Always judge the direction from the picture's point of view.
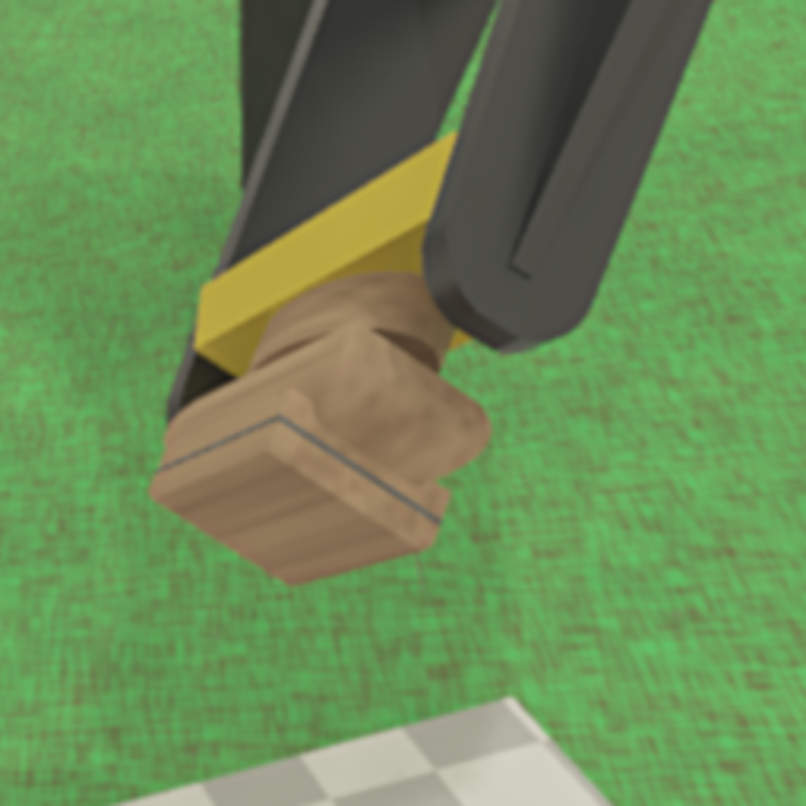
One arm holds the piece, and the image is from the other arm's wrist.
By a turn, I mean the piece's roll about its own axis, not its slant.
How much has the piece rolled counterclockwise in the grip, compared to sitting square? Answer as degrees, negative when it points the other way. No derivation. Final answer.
-3

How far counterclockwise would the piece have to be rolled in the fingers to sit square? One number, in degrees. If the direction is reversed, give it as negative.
3
